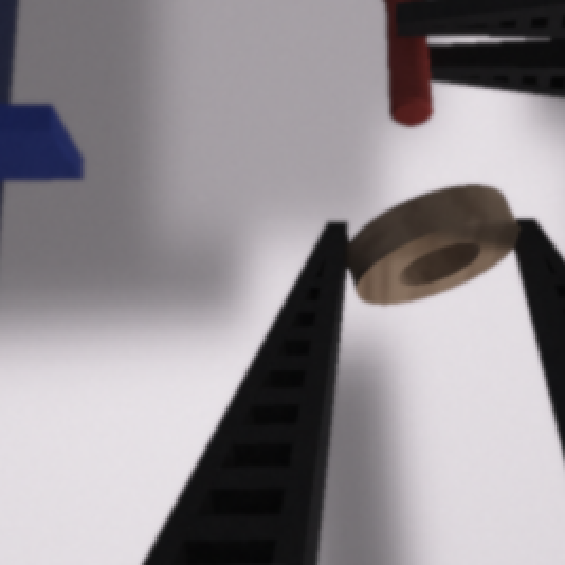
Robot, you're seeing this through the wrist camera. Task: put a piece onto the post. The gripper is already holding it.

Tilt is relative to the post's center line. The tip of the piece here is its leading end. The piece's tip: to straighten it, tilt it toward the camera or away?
Away, by 9°.

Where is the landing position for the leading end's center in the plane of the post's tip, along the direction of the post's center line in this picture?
(418, 119)

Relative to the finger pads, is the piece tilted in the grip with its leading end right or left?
Left

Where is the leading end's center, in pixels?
(426, 230)

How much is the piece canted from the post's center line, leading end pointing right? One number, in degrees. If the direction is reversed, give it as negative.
-16

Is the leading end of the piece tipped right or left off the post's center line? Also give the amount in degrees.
Left, 16°

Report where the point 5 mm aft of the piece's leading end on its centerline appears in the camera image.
(435, 252)

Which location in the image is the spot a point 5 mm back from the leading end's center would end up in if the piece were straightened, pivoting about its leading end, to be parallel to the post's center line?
(427, 252)

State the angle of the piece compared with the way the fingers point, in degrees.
39°
